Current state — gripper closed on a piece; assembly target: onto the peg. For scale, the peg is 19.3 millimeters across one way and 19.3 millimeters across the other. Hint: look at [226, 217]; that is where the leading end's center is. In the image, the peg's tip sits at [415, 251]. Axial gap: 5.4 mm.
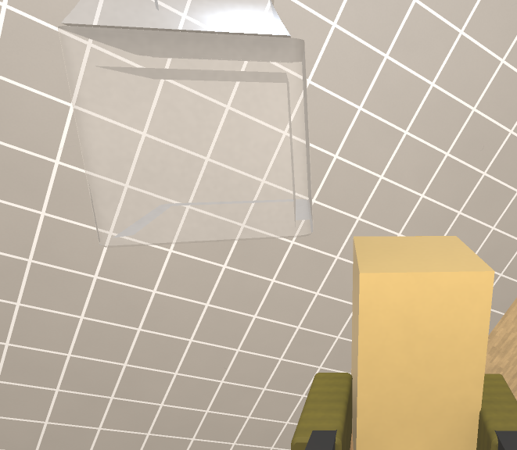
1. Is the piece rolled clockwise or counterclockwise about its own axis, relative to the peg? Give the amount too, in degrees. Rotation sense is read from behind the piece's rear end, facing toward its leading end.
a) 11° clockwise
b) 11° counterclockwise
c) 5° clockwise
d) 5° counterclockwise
d
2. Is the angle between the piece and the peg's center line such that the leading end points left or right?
Right
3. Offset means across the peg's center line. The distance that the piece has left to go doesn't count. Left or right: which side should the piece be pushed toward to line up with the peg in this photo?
right
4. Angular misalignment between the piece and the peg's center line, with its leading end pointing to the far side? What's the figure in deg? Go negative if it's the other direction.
2
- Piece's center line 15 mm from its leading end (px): [215, 112]
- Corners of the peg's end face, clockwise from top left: [353, 236], [456, 236], [494, 271], [359, 273]
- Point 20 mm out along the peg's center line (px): [422, 124]
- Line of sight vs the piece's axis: 76°
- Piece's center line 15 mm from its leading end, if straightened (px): [220, 112]
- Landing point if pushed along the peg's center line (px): [228, 253]
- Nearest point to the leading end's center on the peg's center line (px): [417, 218]
